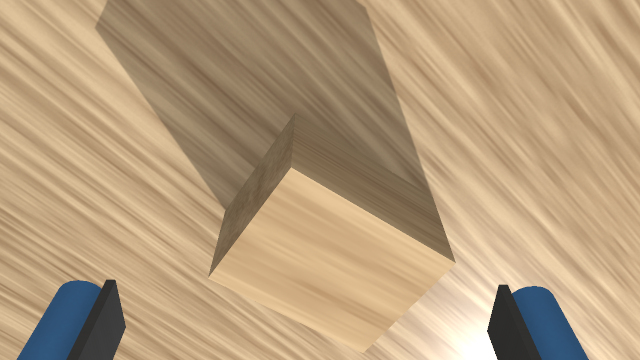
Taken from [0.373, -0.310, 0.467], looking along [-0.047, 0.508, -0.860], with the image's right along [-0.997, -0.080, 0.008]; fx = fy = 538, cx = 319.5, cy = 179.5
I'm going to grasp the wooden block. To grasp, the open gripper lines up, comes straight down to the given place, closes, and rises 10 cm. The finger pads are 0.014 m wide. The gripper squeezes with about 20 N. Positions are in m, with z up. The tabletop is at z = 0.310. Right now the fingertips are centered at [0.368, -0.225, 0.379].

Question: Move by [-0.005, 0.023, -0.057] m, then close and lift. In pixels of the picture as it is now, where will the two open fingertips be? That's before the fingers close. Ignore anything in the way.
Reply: [195, 234] and [441, 238]

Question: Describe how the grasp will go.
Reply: It's held firmly, and lifts cleanly.

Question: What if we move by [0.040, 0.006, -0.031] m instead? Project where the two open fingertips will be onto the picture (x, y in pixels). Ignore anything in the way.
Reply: [11, 230] and [313, 234]
